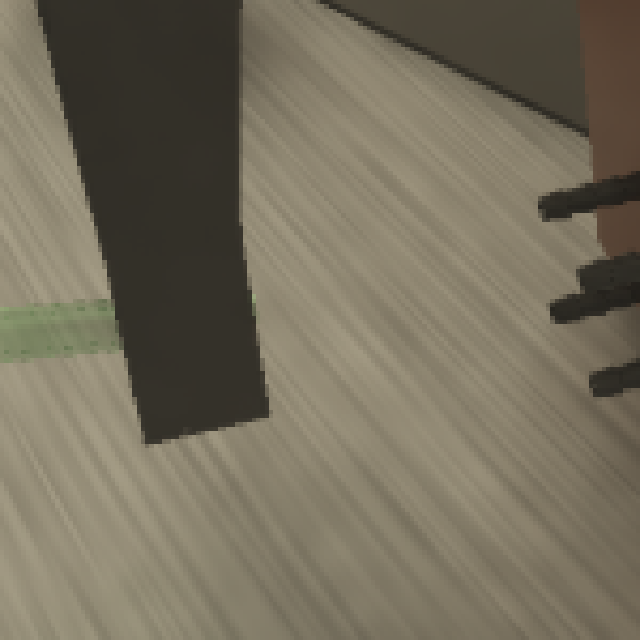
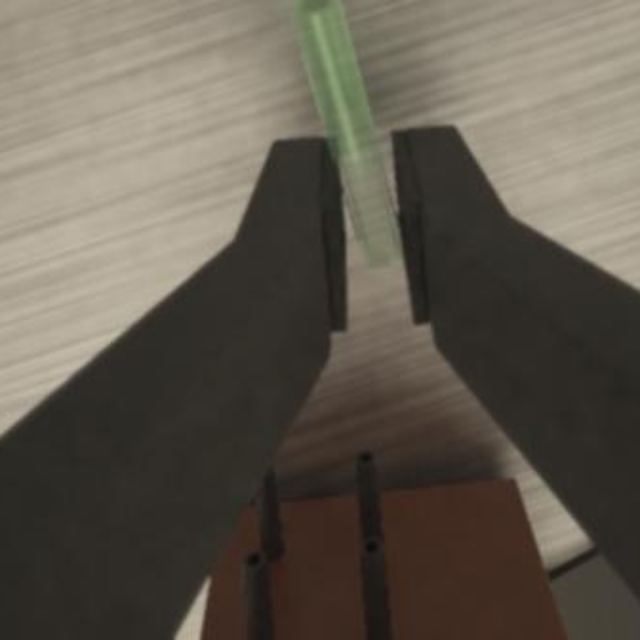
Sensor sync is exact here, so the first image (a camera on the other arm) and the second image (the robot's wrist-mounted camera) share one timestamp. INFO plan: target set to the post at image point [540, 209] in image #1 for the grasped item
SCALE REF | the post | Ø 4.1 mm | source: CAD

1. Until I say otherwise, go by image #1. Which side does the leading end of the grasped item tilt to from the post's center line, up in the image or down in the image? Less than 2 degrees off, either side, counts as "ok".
down

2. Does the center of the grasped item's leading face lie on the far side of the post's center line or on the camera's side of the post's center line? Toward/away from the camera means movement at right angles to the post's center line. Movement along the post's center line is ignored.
far side
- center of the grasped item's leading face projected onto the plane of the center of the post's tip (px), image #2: (404, 497)
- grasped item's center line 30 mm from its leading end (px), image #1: (29, 332)
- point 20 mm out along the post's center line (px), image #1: (392, 247)
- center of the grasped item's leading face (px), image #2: (384, 252)
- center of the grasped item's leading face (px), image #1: (249, 312)

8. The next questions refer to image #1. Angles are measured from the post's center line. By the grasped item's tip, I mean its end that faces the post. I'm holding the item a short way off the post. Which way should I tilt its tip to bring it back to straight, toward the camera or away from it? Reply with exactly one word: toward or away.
toward

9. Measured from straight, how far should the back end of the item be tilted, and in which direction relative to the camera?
18°, away from the camera
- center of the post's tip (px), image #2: (371, 546)
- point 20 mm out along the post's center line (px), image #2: (360, 415)

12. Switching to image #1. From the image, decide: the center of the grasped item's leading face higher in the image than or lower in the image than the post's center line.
lower
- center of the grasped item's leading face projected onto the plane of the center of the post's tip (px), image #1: (533, 237)
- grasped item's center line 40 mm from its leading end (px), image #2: (320, 24)
